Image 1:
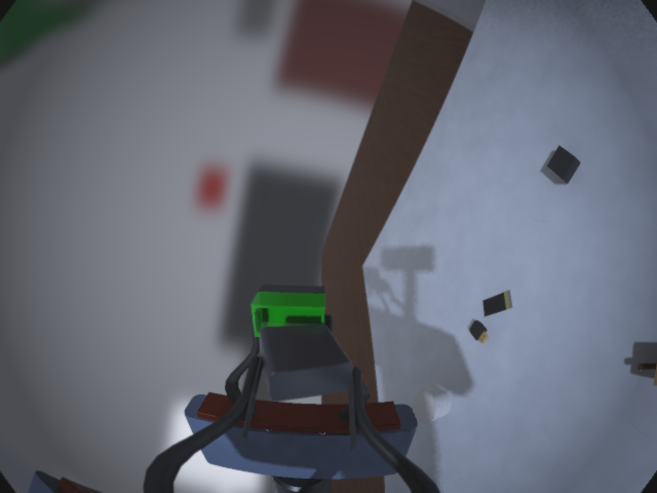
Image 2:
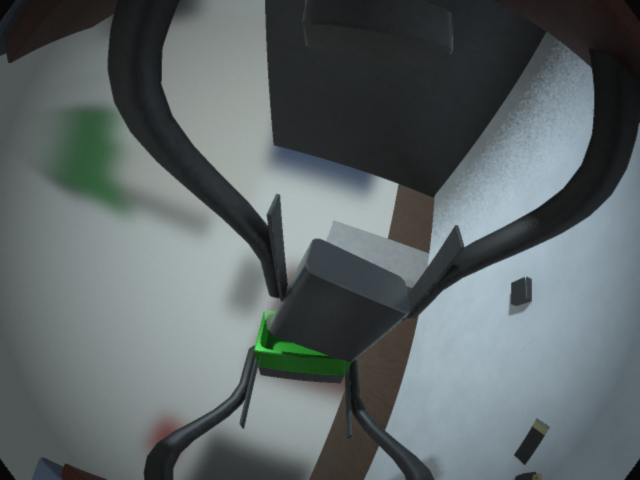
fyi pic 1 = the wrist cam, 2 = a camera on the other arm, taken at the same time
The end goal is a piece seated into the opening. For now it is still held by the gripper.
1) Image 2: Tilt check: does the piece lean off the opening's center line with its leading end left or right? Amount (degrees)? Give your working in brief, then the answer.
Leading end at [315, 332]
20 mm back along its center line: [345, 297]
If it were straight, that would be at [322, 293]
The difference has a component of 24.0 px right
At about 3.62 px/mm, that's 24.0 / 3.62 = 6.6 mm
Its back end leans asin(6.6 / 20) = 19° that way, so its leading end points left
Answer: left, 19 degrees
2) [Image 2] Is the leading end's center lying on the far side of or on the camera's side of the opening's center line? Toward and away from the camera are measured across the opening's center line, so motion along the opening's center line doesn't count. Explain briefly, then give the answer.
Image 2: leading end at [315, 332], opening at [305, 334]
Image 1: leading end at [293, 339], opening at [287, 323]
Let g be the gap along the axis, d the offset away from image 2's camera, and s the offset to the right in image 2
s ≈ 3.6 mm
In image 2 it looks 1.2 mm out along the axis: 0.52 g + 0.85 d - 0.03 s = 1.2
In image 1 it looks 6.2 mm out along the axis: 0.56 g - 0.81 d - 0.18 s = 6.2
Solving: g = 7.7 mm, d = -3.2 mm
Answer: camera's side
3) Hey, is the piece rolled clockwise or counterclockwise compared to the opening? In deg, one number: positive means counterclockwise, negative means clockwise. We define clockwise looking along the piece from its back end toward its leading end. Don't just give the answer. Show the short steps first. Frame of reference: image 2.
Across its leading end, its midline runs from [273, 315] to [355, 346]
Matched to the opening, that would run from [272, 318] to [354, 342]
So it's rolled about 6° clockwise
Answer: -6
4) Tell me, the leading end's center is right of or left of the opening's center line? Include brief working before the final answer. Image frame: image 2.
Leading end at [315, 332], opening at [305, 334]
Gap along the axis ≈ 7.7 mm
Pushed straight in, it lands at [313, 343]
Its miss has a component of 9.9 px right
Scale that way ≈ 2.77 px/mm
Offset = 9.9 / 2.77 = 3.6 mm
Answer: right
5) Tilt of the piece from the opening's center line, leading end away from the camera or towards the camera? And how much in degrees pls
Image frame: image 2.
towards, 2 degrees
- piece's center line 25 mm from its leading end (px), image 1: [309, 375]
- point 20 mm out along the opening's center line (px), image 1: [281, 349]
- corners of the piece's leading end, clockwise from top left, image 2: [278, 299], [355, 329], [354, 364], [266, 333]
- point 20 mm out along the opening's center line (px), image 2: [308, 300]
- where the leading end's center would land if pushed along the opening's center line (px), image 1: [295, 329]
